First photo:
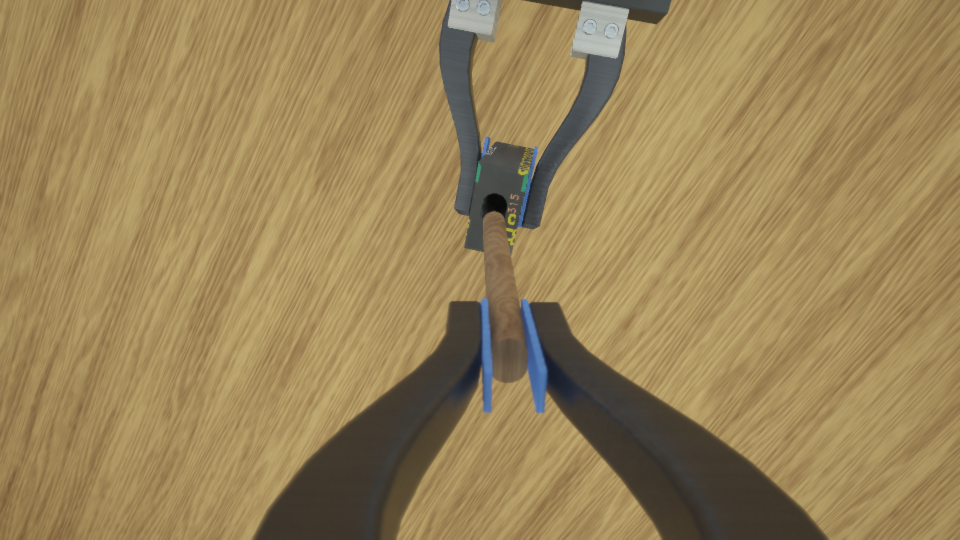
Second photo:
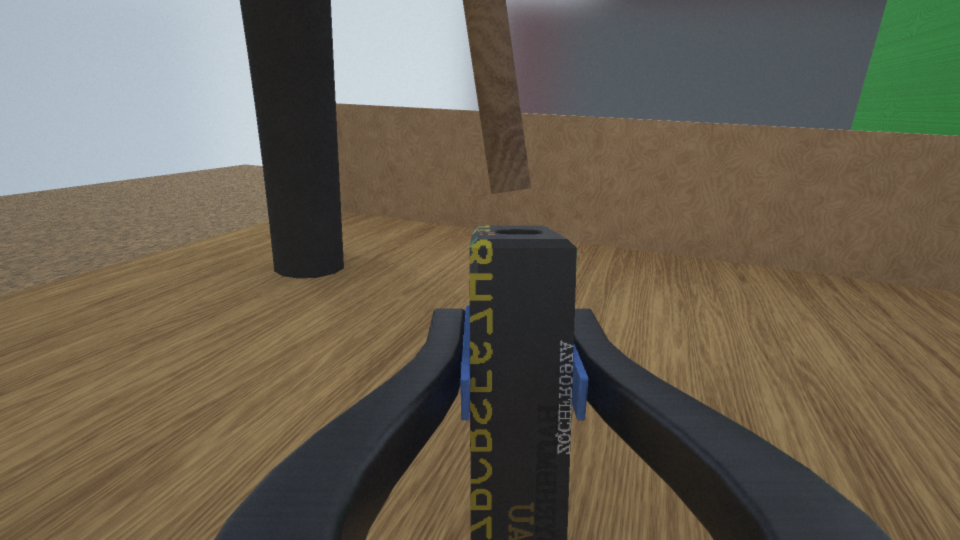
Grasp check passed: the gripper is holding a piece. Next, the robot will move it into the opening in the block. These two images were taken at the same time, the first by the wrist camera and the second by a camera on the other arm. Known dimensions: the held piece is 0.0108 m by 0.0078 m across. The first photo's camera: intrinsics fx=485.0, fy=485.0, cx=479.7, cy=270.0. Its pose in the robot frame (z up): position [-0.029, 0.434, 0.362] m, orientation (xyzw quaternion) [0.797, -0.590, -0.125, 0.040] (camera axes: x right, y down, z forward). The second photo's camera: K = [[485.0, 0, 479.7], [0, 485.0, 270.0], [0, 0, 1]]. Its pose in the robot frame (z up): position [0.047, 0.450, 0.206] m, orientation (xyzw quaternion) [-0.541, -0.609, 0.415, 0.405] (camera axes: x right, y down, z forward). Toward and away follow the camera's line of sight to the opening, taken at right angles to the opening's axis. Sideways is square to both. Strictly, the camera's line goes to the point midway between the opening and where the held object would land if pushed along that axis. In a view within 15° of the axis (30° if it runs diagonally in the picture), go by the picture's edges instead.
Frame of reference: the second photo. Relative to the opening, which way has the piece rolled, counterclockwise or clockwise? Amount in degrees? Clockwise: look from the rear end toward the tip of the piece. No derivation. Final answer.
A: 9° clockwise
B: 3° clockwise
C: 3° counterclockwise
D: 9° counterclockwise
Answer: D
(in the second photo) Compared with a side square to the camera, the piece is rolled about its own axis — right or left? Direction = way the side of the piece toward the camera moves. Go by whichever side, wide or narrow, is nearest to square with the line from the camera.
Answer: right
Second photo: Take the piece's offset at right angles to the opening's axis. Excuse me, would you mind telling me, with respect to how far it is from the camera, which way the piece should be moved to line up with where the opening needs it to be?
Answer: Nearer the camera
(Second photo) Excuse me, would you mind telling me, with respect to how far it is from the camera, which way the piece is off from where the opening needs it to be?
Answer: Too far from the camera
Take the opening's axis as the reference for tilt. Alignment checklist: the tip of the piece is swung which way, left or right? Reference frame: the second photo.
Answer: right
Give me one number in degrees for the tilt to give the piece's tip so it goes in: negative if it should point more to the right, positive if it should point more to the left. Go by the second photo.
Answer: +9°
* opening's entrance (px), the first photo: (493, 209)
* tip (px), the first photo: (493, 225)
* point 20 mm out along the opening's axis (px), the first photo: (487, 225)
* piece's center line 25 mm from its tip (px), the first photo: (496, 251)
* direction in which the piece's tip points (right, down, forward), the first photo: [-0.01, -0.41, 0.91]
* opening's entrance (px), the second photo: (518, 231)
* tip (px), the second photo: (510, 191)
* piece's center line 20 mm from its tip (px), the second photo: (496, 93)
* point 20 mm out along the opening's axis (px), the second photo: (520, 131)
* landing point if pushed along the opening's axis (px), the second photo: (510, 230)
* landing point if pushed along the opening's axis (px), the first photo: (496, 219)
